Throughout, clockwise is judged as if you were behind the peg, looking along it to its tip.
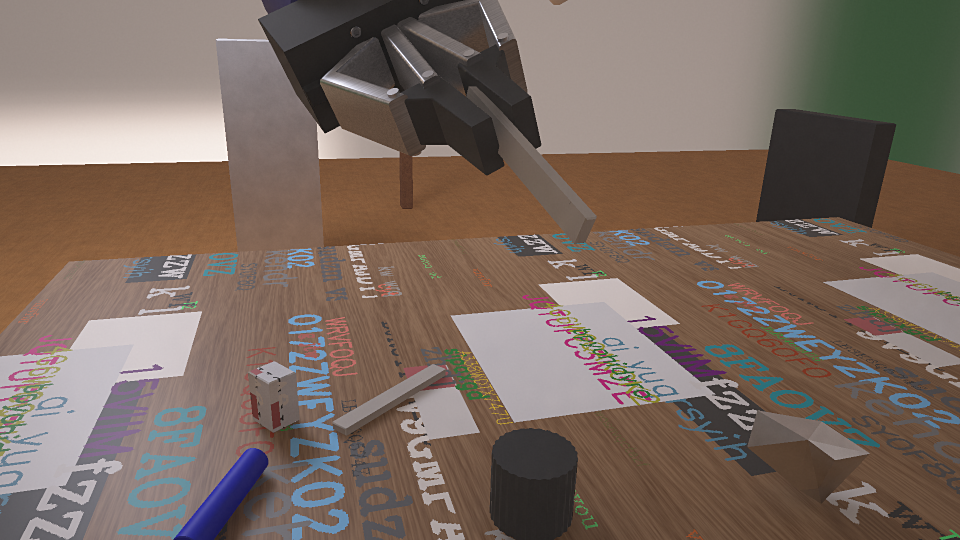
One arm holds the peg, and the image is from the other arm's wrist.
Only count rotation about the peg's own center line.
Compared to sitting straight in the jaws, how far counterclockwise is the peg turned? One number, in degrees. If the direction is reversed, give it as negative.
28
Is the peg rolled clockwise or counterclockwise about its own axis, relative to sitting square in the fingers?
Counterclockwise
